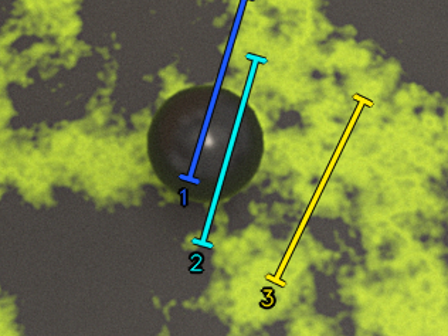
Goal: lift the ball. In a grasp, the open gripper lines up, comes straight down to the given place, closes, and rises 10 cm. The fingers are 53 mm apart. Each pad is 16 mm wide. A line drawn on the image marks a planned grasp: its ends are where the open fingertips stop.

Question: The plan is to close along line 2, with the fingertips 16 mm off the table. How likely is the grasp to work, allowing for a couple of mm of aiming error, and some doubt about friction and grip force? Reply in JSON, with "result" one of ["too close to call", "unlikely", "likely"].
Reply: {"result": "likely"}
